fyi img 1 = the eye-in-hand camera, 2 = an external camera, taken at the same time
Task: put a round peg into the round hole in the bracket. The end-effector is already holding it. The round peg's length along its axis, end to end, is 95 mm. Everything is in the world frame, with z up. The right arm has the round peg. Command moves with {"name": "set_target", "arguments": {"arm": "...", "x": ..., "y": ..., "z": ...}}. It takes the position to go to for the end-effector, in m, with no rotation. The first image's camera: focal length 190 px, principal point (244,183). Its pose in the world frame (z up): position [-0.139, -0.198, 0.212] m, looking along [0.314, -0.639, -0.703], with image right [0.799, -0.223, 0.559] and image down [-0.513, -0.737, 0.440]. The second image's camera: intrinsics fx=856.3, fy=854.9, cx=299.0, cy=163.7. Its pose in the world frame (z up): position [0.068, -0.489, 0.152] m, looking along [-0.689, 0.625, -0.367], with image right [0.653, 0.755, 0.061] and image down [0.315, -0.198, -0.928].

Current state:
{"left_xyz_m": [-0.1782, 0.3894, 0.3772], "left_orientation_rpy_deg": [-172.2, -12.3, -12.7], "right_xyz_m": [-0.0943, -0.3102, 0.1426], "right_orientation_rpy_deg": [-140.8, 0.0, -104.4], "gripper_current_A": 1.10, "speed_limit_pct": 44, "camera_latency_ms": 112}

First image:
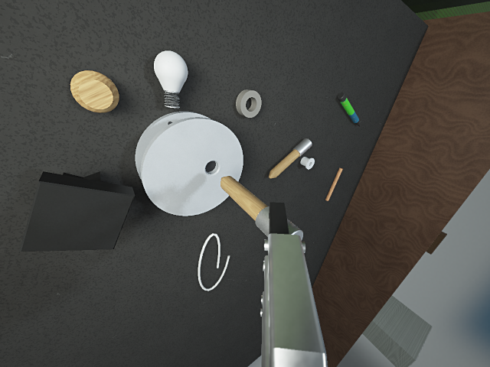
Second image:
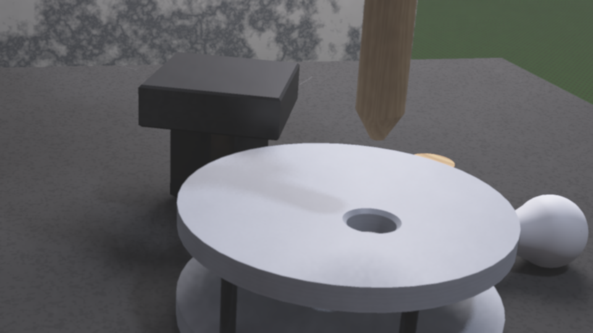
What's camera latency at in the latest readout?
112 ms
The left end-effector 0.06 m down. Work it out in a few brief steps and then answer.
Now at [-0.1782, 0.3894, 0.3772]
Move by [0.0000, 0.0000, -0.0600]
x: -0.1782 + 0.0000 = -0.1782
y: 0.3894 + 0.0000 = 0.3894
z: 0.3772 - 0.0600 = 0.3172
Final answer: {"name": "set_target", "arguments": {"arm": "left", "x": -0.1782, "y": 0.3894, "z": 0.3172}}
